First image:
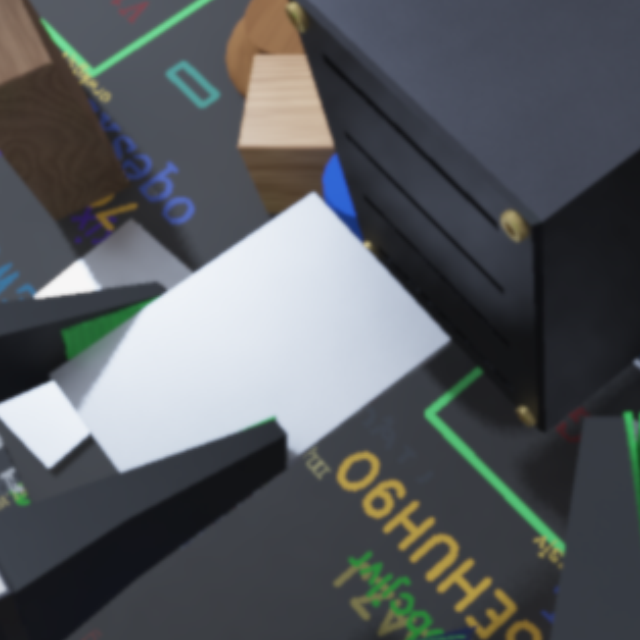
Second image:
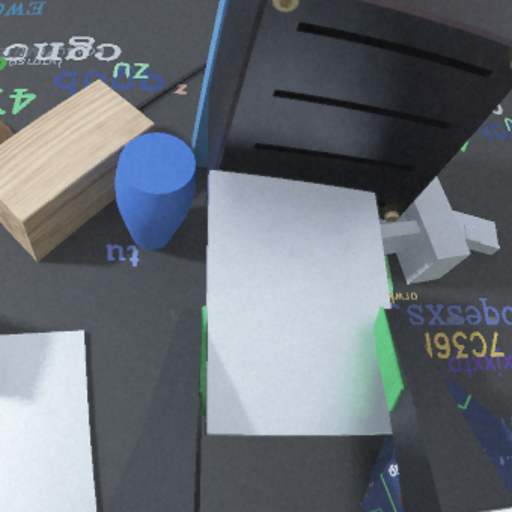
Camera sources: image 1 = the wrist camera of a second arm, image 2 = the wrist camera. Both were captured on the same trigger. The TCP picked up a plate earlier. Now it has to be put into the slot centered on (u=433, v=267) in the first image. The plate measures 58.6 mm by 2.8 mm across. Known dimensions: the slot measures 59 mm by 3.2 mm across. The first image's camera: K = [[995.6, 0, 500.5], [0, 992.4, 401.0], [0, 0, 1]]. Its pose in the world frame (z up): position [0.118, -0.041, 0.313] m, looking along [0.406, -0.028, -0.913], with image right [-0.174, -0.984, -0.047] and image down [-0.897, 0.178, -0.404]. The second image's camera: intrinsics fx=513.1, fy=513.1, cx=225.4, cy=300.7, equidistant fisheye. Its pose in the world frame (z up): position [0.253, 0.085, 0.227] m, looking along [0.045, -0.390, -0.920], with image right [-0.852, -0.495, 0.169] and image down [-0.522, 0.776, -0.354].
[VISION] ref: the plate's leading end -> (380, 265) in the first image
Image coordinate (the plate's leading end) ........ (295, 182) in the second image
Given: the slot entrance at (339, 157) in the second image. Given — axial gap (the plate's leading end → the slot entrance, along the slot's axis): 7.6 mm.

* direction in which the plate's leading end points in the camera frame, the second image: [0.00, -0.93, 0.36]
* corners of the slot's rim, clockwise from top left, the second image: (255, 142), (416, 167), (412, 172), (253, 148)
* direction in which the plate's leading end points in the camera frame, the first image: [0.76, -0.60, 0.23]
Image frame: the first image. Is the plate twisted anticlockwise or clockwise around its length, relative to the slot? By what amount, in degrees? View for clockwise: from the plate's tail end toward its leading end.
2 deg clockwise
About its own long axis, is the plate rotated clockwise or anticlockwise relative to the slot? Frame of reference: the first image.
clockwise
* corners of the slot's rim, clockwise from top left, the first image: (362, 192), (508, 342), (508, 348), (364, 199)
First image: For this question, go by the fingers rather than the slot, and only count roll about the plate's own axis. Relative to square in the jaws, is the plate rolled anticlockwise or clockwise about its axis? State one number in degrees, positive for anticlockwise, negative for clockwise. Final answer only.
-12
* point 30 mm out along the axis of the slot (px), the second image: (349, 234)
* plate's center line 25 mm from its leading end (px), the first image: (304, 321)
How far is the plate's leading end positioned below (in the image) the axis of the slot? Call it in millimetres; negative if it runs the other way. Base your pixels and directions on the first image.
-8
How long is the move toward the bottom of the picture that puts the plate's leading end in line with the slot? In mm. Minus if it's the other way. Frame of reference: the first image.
8
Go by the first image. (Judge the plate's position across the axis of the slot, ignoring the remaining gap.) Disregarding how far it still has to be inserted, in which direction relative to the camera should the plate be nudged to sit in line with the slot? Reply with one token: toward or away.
toward
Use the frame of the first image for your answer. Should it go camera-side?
Yes.
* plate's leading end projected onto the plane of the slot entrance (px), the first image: (403, 249)
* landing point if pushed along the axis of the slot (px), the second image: (293, 164)
